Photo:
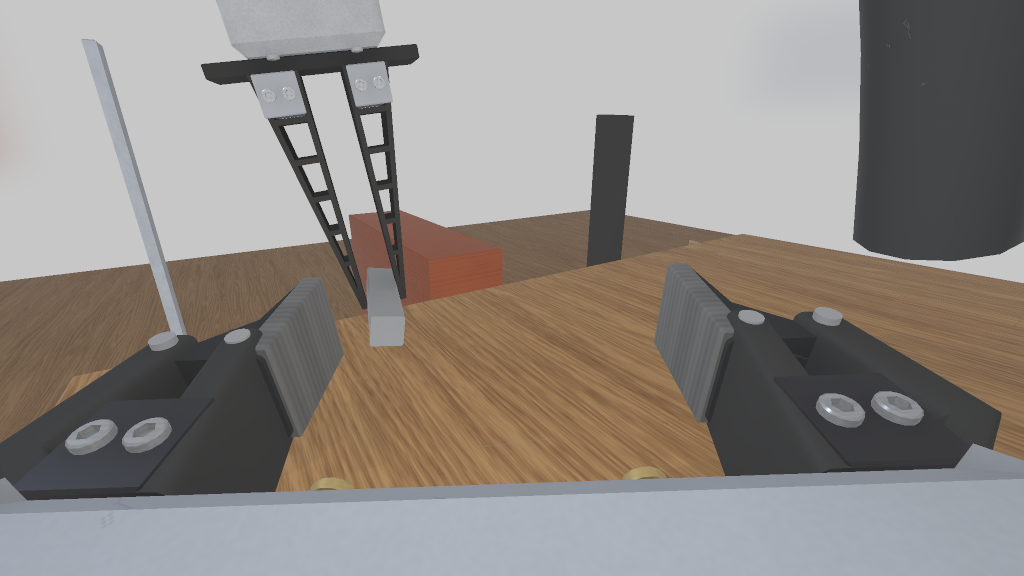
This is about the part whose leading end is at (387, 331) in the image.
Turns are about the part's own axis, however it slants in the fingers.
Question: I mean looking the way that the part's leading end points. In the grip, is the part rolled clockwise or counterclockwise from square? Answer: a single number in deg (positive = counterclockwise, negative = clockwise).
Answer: 17
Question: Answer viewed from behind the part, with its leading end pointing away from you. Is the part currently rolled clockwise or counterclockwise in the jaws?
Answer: counterclockwise
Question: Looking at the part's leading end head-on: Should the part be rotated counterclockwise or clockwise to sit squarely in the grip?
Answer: counterclockwise
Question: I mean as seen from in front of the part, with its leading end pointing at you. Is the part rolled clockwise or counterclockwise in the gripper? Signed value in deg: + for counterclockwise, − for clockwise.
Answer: -17
